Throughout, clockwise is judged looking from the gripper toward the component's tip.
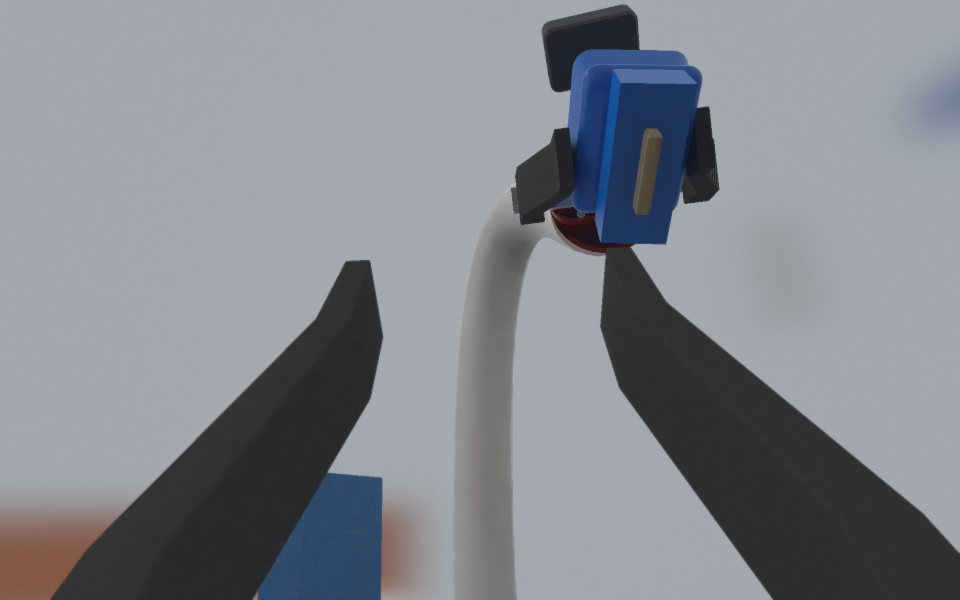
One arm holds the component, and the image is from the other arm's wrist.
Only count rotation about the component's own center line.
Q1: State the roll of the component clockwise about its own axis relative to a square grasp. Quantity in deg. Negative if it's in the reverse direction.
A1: -10

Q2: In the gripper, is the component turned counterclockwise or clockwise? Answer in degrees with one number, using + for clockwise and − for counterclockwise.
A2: -10
